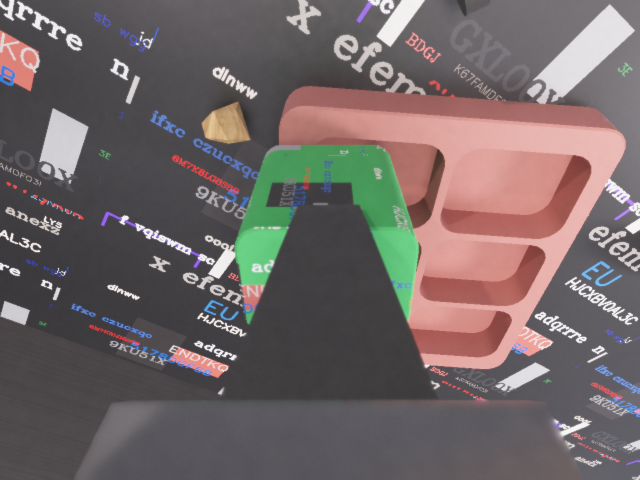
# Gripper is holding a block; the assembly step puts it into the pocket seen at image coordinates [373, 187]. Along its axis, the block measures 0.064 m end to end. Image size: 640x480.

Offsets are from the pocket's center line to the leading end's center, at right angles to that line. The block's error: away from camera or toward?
Toward the camera.

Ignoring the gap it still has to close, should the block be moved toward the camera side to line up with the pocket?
No

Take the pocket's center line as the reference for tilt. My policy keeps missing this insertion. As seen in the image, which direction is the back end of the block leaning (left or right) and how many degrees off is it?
Right, 3 degrees

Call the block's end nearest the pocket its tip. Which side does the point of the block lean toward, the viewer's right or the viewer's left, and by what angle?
The viewer's left, 3°

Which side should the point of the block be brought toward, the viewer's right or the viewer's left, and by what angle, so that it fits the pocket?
The viewer's right, 3°

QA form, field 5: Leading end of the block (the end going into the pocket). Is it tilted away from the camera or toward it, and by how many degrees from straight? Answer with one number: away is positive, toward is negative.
9°

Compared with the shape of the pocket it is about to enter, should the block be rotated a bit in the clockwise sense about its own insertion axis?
Yes

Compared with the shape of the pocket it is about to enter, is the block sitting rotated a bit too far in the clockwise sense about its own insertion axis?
No

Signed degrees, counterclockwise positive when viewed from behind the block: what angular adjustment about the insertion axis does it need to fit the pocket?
-4

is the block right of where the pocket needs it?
no

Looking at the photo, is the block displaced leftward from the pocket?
Yes

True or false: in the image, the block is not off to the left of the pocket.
False
